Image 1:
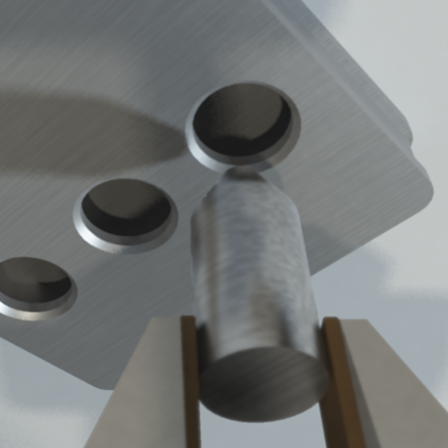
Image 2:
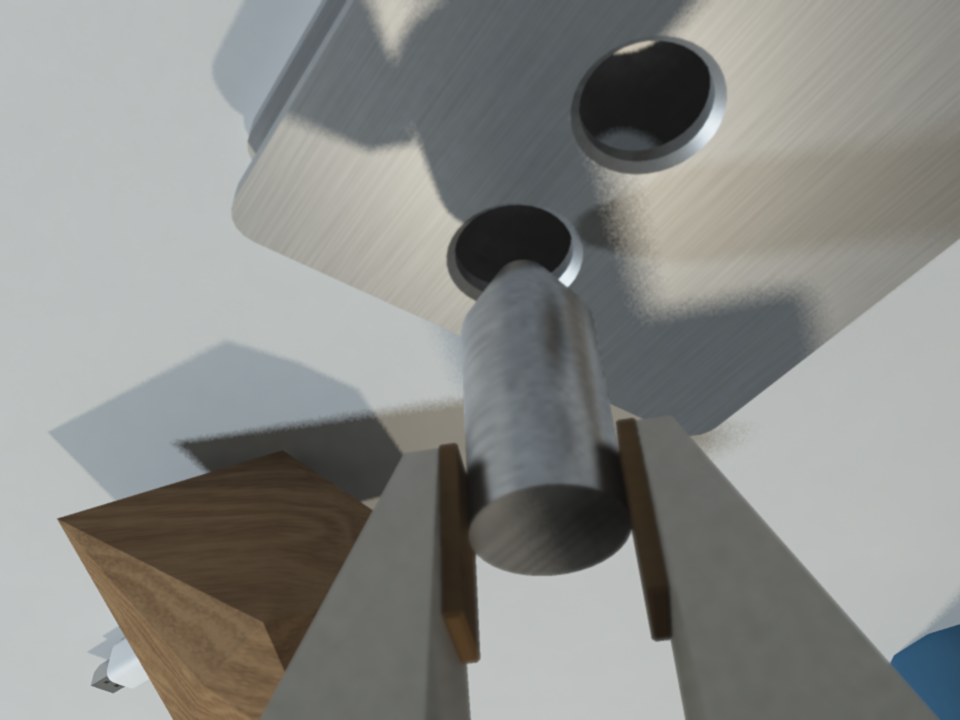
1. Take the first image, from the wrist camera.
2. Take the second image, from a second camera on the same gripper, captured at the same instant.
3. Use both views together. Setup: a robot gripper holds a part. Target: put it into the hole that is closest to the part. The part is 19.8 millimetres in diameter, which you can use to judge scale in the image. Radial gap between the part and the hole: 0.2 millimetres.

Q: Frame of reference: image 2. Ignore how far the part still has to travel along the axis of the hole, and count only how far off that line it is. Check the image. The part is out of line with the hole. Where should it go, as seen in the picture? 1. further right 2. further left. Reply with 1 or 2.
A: 2
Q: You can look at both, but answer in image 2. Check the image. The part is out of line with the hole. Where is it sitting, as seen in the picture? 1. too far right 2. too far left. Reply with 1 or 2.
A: 1
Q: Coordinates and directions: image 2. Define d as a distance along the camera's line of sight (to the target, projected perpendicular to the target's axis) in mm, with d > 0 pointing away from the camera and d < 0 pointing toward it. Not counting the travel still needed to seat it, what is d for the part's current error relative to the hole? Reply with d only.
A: -4
